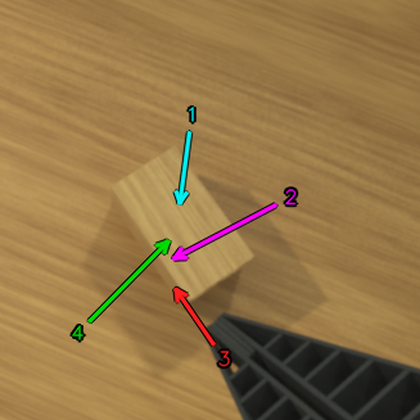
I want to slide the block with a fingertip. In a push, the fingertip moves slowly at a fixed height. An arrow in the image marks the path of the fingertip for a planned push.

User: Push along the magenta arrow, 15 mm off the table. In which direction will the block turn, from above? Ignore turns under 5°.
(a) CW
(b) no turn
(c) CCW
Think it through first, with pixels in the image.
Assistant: The push goes from (275, 205) to (174, 258).
In the image, it goes mostly left.
The center of mass is at (178, 228).
The push's line passes below the center of mass.
Pushing left, below the center of mass, turns it clockwise.
Answer: a
